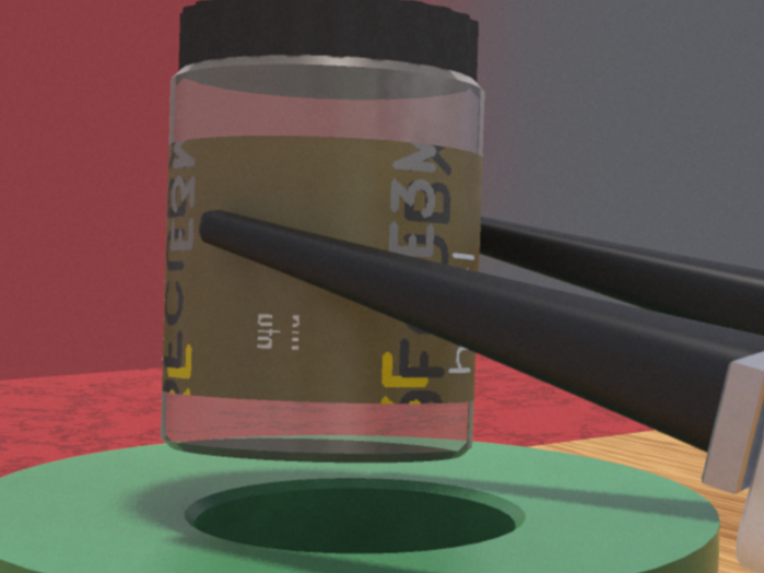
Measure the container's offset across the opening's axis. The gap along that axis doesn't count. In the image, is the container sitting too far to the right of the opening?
No

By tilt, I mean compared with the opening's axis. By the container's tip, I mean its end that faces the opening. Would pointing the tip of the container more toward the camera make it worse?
Yes

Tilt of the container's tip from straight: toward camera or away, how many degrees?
Toward, 6.0°

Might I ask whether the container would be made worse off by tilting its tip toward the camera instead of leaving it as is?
Yes
